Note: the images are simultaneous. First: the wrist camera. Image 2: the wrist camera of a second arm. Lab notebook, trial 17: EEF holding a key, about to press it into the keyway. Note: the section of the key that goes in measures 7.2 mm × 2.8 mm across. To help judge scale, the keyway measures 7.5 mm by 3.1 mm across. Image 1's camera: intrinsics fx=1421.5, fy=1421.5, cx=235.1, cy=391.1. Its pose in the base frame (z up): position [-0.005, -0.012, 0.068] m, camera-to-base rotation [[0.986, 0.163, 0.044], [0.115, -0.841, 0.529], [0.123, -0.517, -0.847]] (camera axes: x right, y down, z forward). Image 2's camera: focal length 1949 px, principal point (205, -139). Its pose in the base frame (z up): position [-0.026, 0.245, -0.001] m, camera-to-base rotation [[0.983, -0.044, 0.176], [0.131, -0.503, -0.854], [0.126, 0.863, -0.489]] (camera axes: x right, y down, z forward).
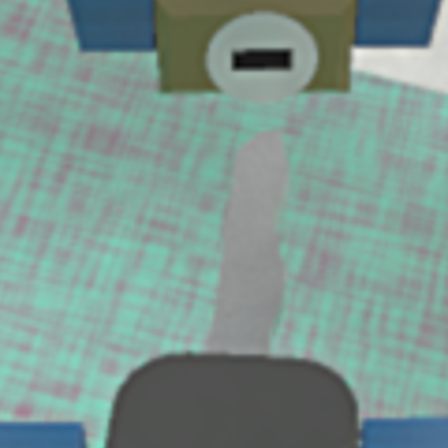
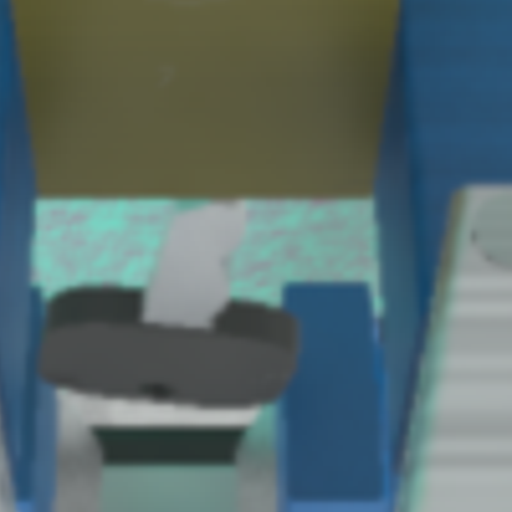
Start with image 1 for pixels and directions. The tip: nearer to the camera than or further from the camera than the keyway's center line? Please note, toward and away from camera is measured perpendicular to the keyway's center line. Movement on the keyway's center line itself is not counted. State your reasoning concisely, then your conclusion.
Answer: Image 1: tip at (272, 139), keyway at (262, 59)
Image 2: tip at (225, 189), keyway at (216, 114)
Let g be the gap along the axis, d the offset away from image 1's camera, and s the offset to the right in image 1
s ≈ 0.8 mm
In image 1 it looks 8.9 mm out along the axis: 0.6 g + 0.8 d = 8.9
In image 2 it looks 6.0 mm out along the axis: 0.52 g - 0.86 d + 0.03 s = 6.0
Solving: g = 13.3 mm, d = 1.1 mm
Answer: further
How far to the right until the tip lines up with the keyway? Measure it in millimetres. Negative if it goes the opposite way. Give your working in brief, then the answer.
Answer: Tip at (272, 139), keyway at (262, 59)
Gap along the axis ≈ 13.4 mm
Pushed straight in, it lands at (268, 67)
Its miss has a component of 6.4 px to the right
Scale that way ≈ 8.33 px/mm
Offset = 6.4 / 8.33 = 0.8 mm
Answer: -0.8
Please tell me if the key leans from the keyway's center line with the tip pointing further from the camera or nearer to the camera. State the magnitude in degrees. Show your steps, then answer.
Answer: If it were straight, the key would be seen about 40° from end-on
It's seen about 47° from end-on
Its tail end leans 47 - 40 = 7° further from the camera, so its tip points nearer to the camera
Answer: 7 degrees nearer
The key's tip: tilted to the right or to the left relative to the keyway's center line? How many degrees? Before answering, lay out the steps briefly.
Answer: Tip at (272, 139)
30 mm back along its center line: (244, 355)
If it were straight, that would be at (281, 333)
The difference has a component of 39.1 px to the left
At about 9.82 px/mm, that's 39.1 / 9.82 = 4.0 mm
Its tail end leans asin(4.0 / 30) = 8° that way, so its tip points to the right
Answer: 8 degrees right
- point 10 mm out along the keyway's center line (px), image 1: (264, 112)
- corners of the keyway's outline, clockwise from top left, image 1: (230, 49), (293, 48), (292, 69), (231, 70)
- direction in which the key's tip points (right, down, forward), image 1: [0.11, -0.84, 0.53]
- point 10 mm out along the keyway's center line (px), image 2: (215, 180)
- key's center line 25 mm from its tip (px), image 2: (188, 290)
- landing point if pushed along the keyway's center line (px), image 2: (227, 101)
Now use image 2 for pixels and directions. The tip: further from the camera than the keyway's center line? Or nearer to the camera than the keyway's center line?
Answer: further
